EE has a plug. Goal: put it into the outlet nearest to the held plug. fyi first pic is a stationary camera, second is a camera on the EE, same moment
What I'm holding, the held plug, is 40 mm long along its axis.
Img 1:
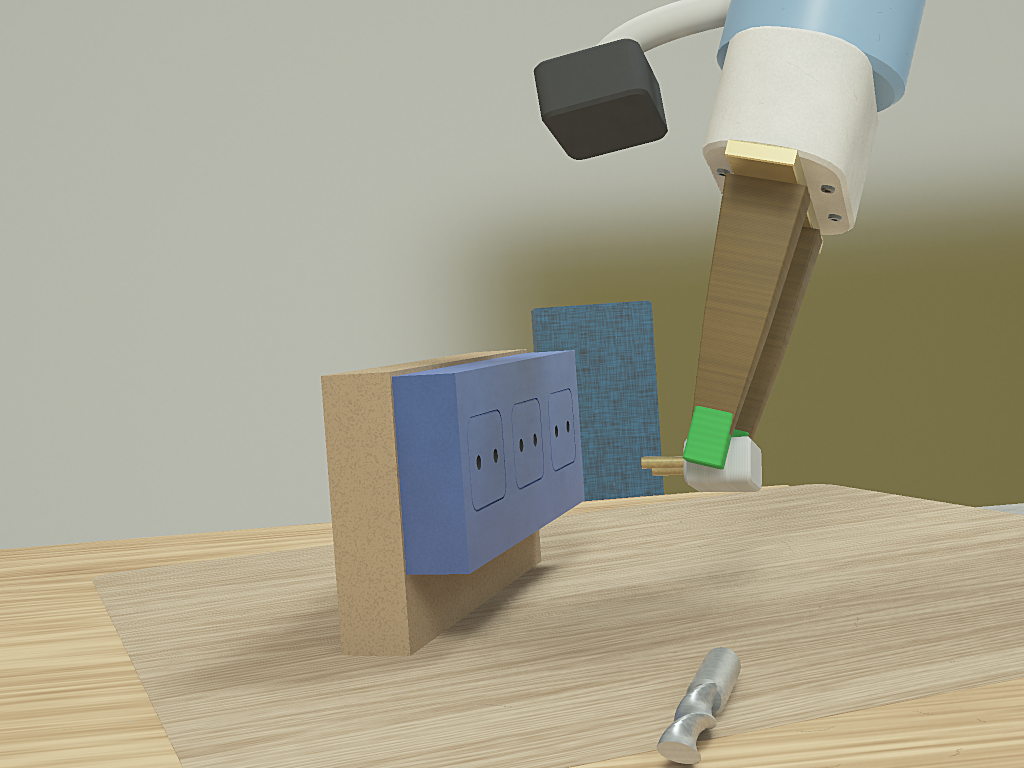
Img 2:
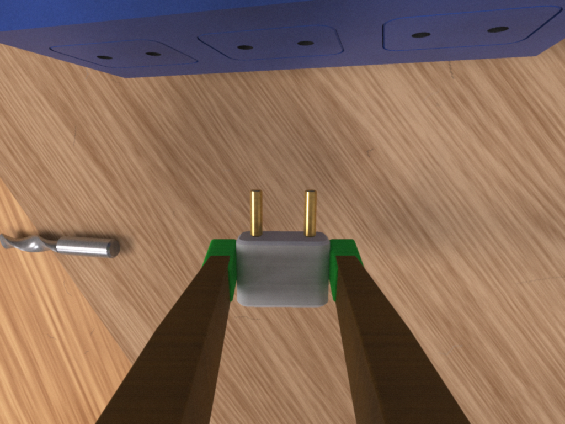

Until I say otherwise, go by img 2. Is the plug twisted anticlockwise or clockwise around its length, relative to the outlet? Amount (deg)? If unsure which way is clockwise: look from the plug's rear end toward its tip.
15 degrees clockwise
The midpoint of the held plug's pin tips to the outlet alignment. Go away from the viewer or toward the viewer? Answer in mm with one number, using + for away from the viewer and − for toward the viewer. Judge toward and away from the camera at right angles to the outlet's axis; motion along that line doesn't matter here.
-10.1
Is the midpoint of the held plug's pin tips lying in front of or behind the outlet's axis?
Behind
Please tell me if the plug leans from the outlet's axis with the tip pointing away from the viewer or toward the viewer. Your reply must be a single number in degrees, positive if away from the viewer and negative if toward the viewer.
-1
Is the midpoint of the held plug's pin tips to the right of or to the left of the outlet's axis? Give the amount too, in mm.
2.9 mm right
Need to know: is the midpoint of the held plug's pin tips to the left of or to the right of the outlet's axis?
Right
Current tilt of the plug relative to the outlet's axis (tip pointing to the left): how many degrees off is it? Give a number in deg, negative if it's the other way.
0
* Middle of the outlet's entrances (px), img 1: (528, 442)
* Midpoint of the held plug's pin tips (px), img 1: (646, 466)
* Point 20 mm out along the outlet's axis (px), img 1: (579, 440)
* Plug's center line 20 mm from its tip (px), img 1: (700, 465)
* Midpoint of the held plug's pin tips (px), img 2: (283, 189)
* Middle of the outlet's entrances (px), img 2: (274, 45)
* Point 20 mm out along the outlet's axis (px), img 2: (274, 113)
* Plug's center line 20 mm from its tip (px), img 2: (283, 245)
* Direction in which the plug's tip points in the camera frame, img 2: [0.01, -0.98, -0.18]
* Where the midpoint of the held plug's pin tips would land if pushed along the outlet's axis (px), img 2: (283, 53)
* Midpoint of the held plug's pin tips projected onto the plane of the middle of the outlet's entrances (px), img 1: (530, 470)
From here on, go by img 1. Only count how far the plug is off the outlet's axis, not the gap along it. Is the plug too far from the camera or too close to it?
Too far from the camera, by 1.2 mm.
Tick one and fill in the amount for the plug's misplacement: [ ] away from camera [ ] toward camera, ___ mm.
Away from camera, 1.2 mm
